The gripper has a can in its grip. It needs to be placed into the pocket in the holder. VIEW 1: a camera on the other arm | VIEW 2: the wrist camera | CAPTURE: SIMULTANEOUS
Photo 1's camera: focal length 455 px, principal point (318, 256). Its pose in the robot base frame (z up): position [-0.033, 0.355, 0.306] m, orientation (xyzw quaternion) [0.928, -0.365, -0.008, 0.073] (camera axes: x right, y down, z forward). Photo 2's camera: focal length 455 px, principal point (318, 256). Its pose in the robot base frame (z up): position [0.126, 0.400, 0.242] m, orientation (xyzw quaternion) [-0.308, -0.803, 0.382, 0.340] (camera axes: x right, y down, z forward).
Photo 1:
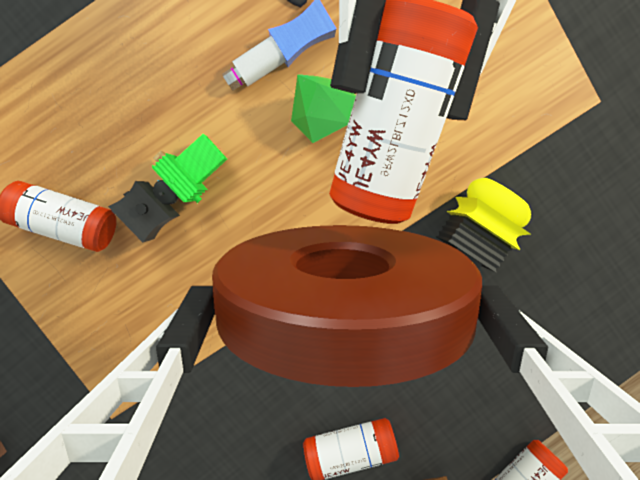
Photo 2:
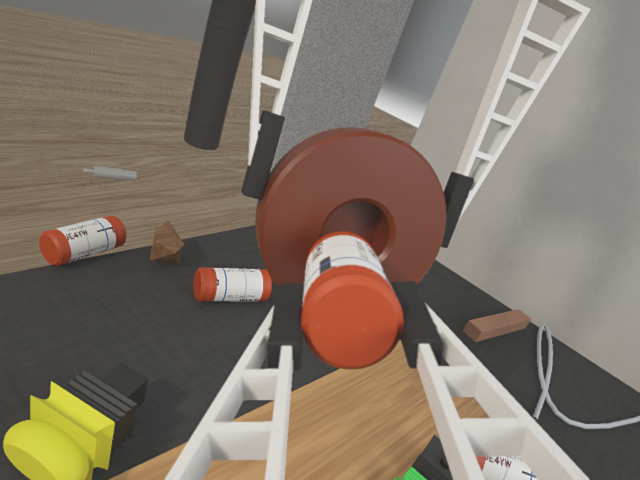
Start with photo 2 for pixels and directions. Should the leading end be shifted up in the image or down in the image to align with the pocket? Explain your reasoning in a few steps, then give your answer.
Leading end at (341, 264), pocket at (358, 236)
Gap along the axis ≈ 13.8 mm
Pushed straight in, it lands at (332, 252)
Its miss has a component of 13.8 px down in the image
Scale that way ≈ 2.19 px/mm
Offset = 13.8 / 2.19 = 6.3 mm
Answer: Up

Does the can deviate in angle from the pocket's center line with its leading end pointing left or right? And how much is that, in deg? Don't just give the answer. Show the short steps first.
Leading end at (341, 264)
50 mm back along its center line: (350, 311)
If it were straight, that would be at (386, 327)
The difference has a component of 36.1 px left
At about 3.21 px/mm, that's 36.1 / 3.21 = 11.2 mm
Its rear end leans asin(11.2 / 50) = 13° that way, so its leading end points right
Answer: 13° right

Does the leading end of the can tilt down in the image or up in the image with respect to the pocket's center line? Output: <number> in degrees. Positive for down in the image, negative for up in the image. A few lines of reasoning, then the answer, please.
Leading end at (341, 264)
50 mm back along its center line: (350, 311)
If it were straight, that would be at (386, 327)
The difference has a component of 17.8 px up in the image
At about 2.95 px/mm, that's 17.8 / 2.95 = 6.0 mm
Its rear end leans asin(6.0 / 50) = 7° that way, so its leading end points down in the image
Answer: 7
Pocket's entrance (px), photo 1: (342, 258)
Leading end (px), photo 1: (368, 209)
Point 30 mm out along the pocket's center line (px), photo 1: (344, 165)
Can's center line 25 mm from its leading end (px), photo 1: (391, 135)
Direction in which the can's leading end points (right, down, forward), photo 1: [-0.25, 0.89, 0.37]
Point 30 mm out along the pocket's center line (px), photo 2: (383, 262)
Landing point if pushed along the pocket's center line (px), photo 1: (366, 248)

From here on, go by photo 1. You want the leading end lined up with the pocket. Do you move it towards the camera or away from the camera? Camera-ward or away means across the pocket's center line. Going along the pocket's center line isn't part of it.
Towards

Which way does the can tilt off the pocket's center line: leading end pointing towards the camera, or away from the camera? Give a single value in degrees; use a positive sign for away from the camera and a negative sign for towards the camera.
1
